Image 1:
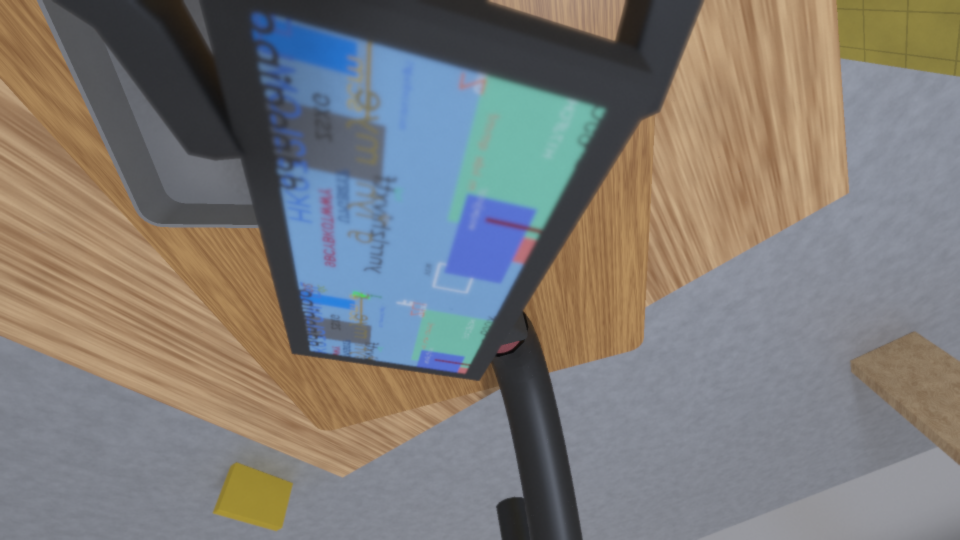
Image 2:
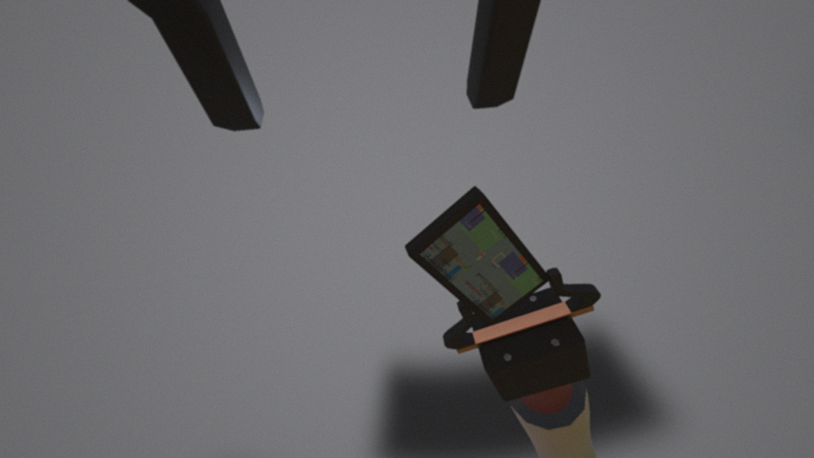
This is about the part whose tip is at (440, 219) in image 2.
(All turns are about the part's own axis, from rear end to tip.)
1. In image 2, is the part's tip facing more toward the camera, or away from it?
Toward
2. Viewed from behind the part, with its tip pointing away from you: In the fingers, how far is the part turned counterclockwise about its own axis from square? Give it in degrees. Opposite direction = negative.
-11
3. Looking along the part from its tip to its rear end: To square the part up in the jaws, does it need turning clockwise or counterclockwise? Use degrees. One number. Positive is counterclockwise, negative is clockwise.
-11
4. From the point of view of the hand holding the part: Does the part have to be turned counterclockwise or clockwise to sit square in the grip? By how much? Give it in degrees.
11° counterclockwise
